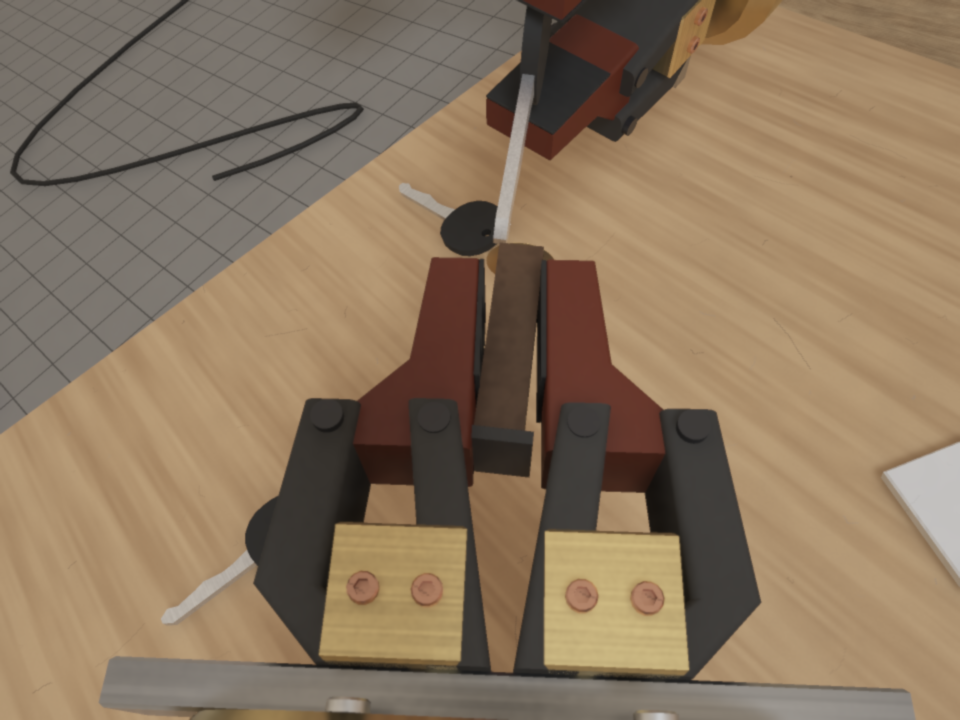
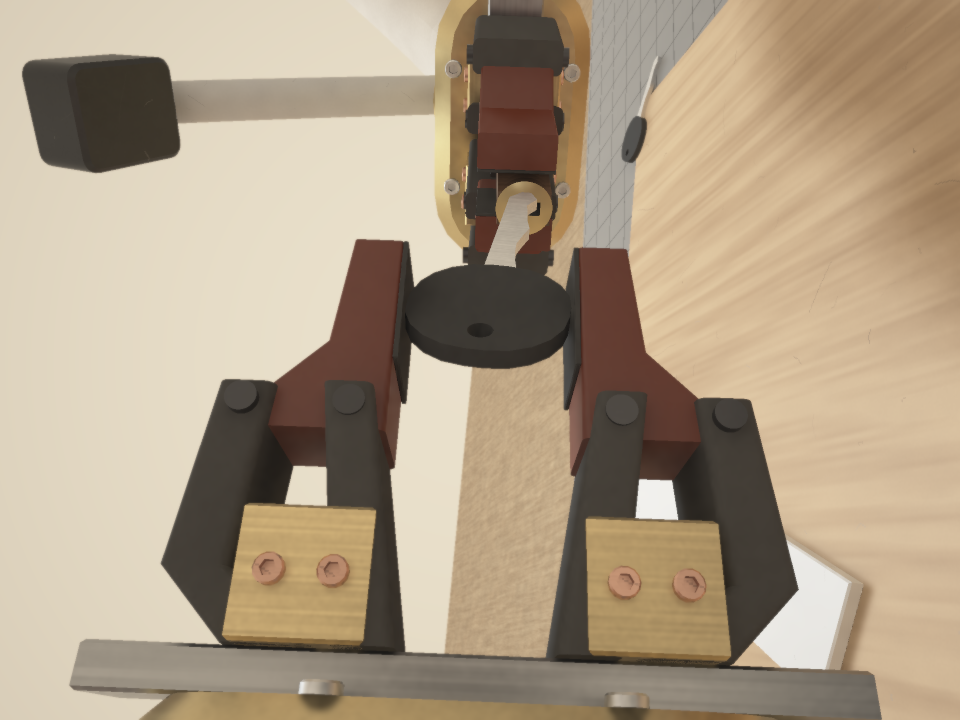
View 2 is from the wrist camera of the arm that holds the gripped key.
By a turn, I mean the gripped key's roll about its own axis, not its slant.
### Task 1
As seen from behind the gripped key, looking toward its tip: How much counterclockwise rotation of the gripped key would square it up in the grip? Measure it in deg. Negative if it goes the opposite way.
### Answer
-1
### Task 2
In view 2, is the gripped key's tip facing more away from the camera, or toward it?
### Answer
Away
